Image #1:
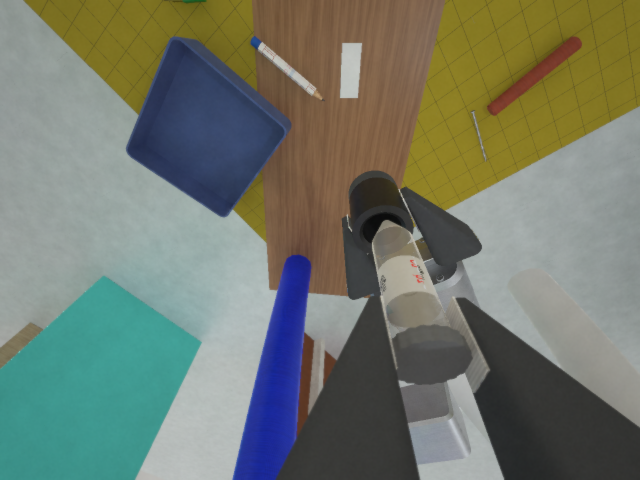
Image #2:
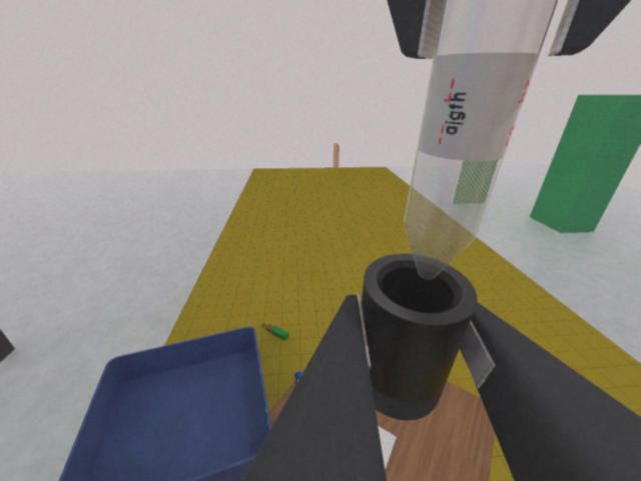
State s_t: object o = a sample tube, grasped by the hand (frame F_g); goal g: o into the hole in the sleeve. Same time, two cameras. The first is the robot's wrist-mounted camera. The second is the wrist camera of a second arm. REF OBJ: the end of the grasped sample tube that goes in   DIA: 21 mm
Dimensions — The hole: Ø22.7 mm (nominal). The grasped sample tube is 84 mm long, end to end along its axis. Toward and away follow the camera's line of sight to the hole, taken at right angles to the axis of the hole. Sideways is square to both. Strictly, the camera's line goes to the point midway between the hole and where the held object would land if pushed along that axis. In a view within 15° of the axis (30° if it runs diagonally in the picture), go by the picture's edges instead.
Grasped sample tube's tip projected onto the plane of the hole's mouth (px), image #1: (386, 223)
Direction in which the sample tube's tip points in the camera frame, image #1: [0.03, -0.58, 0.81]
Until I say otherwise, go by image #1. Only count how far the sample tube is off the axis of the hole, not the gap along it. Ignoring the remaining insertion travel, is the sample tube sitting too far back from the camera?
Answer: No.
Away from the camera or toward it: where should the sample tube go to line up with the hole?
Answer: Away from it
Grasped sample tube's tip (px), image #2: (426, 275)
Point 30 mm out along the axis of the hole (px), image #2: (437, 197)
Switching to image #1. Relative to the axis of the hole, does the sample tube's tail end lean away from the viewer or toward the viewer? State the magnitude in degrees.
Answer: 0.0°
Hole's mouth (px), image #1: (382, 232)
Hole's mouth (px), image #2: (417, 283)
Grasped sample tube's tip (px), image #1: (386, 224)
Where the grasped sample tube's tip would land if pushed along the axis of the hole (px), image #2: (426, 275)
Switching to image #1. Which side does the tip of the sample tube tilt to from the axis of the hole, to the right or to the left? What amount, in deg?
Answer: Left, 0.4°
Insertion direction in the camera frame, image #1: [0.04, -0.58, 0.81]
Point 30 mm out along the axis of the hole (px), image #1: (391, 266)
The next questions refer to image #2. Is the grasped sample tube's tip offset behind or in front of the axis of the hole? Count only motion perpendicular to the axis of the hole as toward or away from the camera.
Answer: Behind
